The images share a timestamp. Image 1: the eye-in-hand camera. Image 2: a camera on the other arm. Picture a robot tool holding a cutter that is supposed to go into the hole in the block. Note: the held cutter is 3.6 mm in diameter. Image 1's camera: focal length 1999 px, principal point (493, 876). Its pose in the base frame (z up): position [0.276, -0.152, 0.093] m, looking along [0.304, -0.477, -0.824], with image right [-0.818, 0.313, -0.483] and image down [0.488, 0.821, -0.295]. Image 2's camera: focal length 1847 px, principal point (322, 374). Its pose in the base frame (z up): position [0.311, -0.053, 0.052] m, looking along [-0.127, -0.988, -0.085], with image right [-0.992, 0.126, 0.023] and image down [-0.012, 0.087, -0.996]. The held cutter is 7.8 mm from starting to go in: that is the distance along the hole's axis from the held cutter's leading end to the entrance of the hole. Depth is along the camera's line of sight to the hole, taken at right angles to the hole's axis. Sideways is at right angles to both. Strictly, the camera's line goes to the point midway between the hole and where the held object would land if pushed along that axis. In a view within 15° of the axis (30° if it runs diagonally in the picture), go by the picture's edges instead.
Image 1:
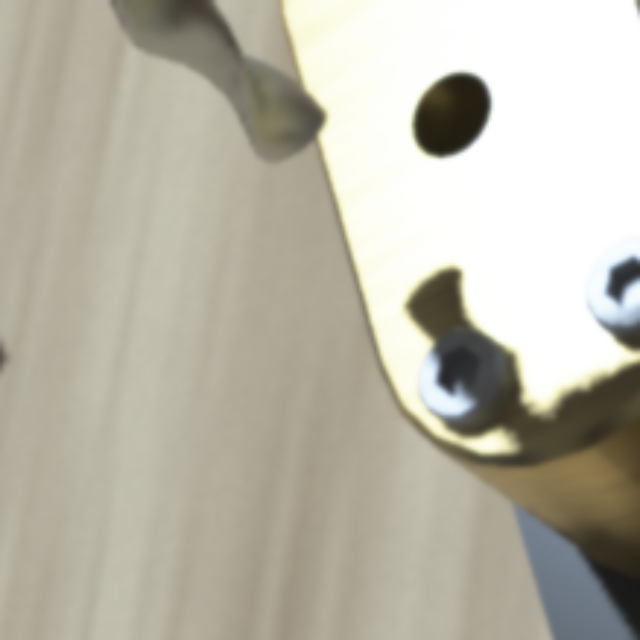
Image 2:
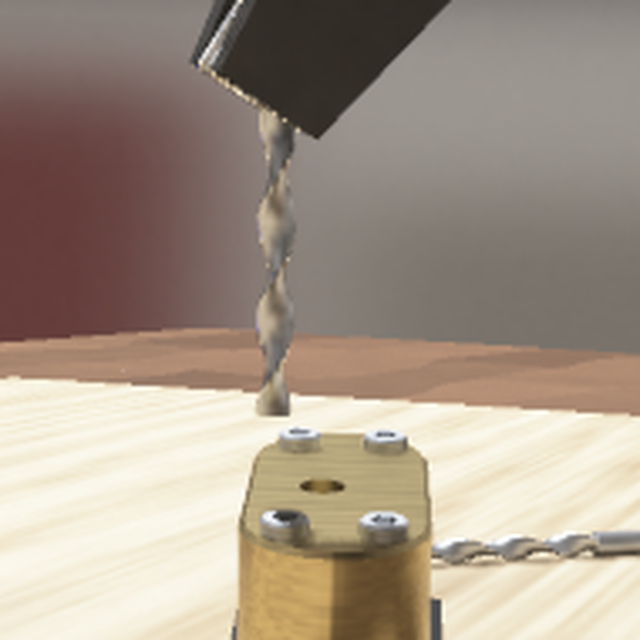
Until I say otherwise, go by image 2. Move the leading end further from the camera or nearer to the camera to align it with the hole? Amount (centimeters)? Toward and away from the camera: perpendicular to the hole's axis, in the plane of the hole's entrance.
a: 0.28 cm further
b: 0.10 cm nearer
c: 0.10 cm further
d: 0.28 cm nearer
a
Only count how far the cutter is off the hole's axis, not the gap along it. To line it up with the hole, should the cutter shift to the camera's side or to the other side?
the other side
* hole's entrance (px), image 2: (322, 486)
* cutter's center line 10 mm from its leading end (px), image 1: (162, 10)
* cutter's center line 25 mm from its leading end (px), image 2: (278, 145)
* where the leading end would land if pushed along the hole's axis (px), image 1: (384, 214)
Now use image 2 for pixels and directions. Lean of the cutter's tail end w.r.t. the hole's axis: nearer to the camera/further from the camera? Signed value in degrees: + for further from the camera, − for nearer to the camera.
2.2
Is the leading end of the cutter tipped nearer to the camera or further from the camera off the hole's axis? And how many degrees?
nearer, 2.2°
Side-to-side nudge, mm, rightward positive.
4.8 mm
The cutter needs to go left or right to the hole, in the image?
Right
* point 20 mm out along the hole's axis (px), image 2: (326, 281)
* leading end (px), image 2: (272, 414)
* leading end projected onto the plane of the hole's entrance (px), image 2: (272, 494)
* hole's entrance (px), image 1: (451, 114)
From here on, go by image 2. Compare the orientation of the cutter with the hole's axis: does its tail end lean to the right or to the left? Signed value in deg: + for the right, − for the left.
0.5
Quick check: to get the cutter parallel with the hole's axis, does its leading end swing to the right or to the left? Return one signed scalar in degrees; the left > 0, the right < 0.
-0.5
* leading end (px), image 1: (296, 137)
